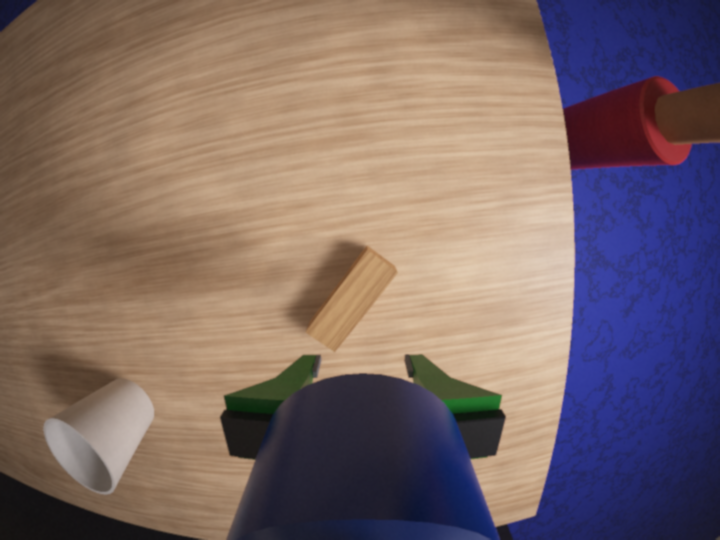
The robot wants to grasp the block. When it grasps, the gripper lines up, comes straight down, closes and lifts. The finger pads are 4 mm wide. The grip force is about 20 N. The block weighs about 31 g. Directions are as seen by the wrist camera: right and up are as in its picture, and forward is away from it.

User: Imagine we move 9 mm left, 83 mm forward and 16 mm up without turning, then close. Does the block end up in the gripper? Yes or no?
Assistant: No

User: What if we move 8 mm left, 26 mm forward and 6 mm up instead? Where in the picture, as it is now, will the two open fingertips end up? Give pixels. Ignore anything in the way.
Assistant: (311, 336) and (385, 337)

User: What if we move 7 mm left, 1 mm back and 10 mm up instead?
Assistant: (308, 339) and (392, 339)

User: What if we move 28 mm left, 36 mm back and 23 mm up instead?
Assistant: (247, 324) and (349, 326)

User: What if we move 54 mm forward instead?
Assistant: (330, 337) and (394, 337)

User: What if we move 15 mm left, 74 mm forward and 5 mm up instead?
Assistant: (312, 325) and (371, 326)

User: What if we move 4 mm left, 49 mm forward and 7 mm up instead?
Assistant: (322, 329) and (388, 329)

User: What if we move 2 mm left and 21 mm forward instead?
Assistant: (322, 348) and (397, 348)

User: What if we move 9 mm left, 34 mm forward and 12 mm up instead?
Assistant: (313, 324) and (384, 325)
